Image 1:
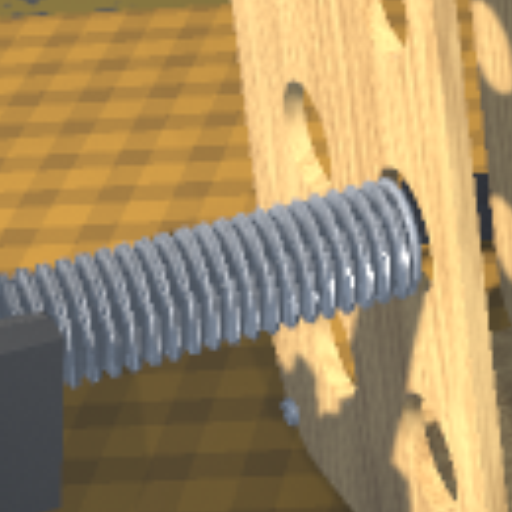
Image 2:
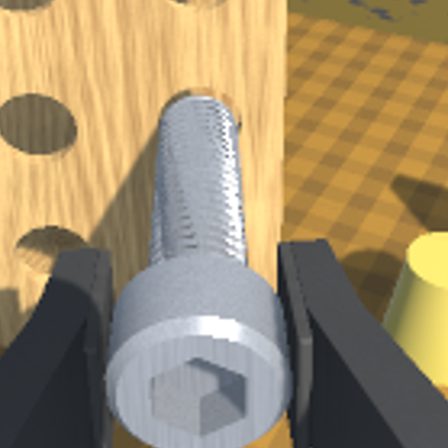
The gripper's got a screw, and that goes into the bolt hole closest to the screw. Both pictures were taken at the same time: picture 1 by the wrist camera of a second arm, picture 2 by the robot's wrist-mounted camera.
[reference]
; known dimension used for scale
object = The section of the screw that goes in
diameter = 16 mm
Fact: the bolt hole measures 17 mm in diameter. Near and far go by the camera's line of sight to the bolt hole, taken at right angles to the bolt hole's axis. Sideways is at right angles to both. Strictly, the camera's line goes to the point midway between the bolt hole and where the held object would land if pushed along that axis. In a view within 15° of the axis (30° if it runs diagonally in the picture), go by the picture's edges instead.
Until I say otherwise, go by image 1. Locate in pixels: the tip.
(399, 235)
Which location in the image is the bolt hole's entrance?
(404, 230)
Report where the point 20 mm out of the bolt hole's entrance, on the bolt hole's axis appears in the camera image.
(262, 277)
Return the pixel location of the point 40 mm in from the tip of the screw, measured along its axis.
(102, 313)
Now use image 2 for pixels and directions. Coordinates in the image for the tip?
(198, 127)
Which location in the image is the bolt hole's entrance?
(199, 123)
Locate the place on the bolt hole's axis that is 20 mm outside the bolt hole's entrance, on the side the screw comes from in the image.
(203, 182)
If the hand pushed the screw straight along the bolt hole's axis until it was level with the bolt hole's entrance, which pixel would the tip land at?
(198, 126)
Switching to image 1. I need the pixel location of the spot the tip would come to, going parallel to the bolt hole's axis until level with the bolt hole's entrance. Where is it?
(404, 234)
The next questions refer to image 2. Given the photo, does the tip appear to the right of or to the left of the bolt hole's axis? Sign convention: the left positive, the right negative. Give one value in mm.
+0.3
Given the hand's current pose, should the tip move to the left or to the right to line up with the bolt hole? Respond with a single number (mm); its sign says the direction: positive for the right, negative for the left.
+0.3
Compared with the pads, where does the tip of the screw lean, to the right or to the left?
Right
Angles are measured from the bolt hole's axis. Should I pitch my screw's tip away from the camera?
No.
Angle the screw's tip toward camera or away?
toward
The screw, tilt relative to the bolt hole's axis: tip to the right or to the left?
Right
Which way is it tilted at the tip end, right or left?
right
